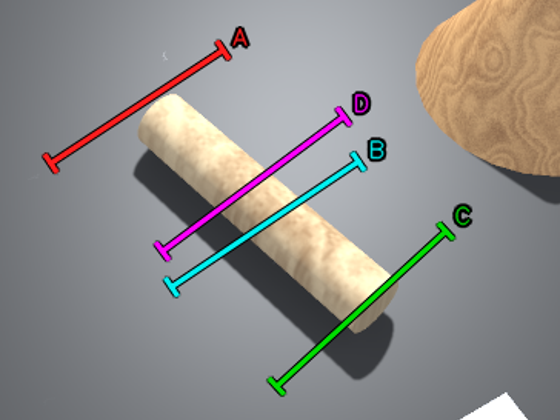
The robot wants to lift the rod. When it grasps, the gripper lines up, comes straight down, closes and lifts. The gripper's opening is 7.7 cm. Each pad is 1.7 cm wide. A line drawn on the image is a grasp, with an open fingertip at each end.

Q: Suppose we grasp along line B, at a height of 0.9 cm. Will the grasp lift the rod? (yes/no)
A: yes
